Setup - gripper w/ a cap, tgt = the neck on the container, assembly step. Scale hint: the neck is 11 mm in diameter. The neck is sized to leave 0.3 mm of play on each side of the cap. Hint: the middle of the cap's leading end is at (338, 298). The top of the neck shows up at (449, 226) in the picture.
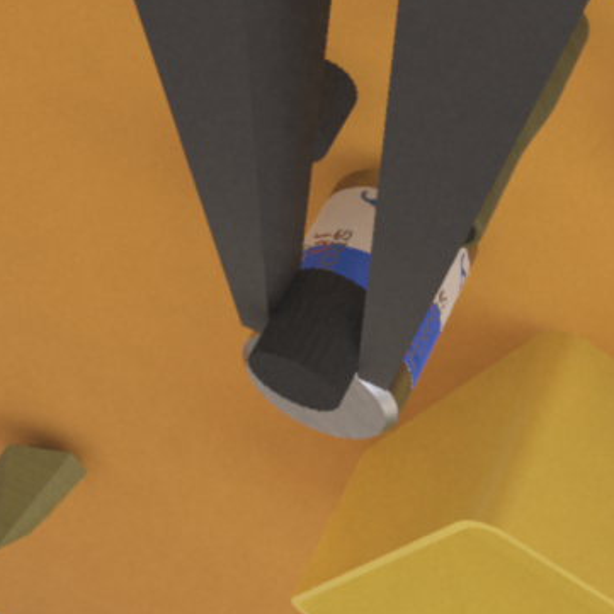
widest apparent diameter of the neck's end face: 69 px
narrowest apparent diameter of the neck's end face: 41 px
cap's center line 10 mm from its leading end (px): (309, 352)
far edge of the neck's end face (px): (439, 243)
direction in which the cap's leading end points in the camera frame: [0.45, -0.81, 0.37]
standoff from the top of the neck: 22 mm
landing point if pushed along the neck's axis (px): (394, 196)
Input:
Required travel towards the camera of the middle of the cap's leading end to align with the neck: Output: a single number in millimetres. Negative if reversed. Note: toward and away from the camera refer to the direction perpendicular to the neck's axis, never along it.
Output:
0
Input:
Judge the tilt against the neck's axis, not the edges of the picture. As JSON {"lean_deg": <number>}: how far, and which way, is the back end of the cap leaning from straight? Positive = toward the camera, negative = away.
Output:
{"lean_deg": -4.9}
